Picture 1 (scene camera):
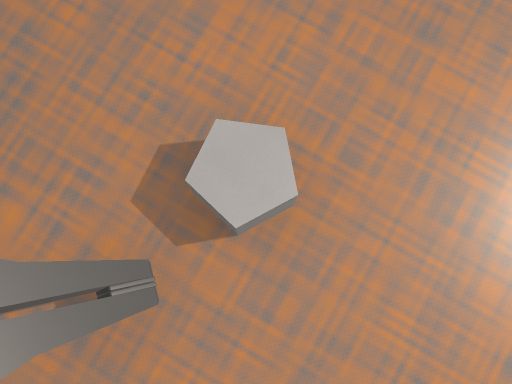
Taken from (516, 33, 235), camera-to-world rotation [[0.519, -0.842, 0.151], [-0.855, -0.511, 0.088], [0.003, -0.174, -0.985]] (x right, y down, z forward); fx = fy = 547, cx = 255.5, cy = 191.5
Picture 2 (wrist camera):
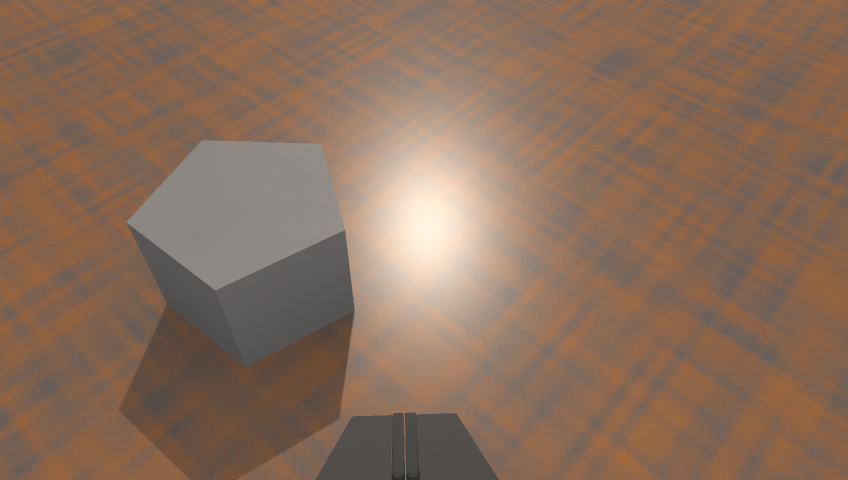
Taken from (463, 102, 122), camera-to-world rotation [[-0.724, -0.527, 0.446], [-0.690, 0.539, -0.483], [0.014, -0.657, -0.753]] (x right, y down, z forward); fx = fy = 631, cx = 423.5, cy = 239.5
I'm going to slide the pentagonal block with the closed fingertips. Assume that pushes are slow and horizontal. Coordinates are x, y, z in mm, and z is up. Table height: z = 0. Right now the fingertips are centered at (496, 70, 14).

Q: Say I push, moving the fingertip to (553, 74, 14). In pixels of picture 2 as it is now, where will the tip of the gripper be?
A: (203, 280)

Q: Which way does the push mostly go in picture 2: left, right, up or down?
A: left

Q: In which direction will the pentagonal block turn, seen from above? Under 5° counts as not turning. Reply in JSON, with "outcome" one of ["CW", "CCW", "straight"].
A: {"outcome": "CW"}
